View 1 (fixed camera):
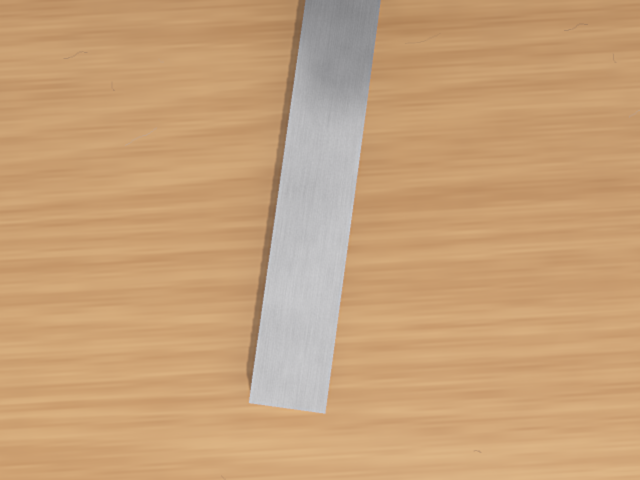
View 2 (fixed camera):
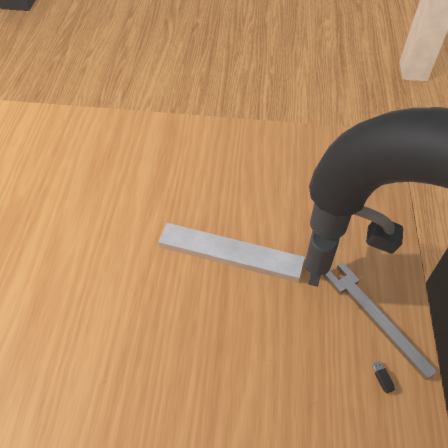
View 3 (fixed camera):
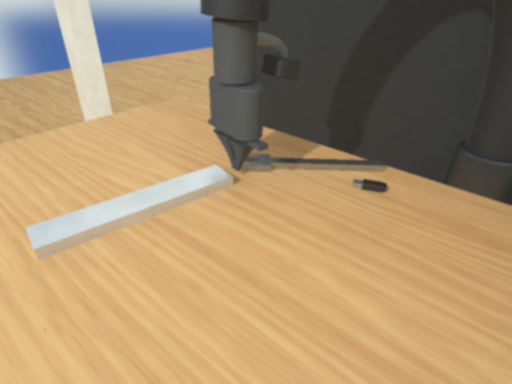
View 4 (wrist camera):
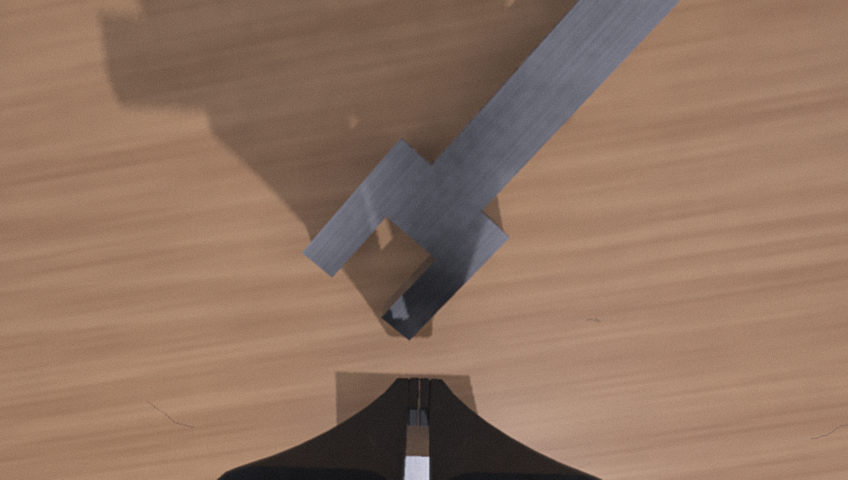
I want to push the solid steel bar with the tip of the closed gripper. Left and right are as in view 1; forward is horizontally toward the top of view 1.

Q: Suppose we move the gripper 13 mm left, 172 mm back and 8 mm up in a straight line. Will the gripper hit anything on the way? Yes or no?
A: Yes
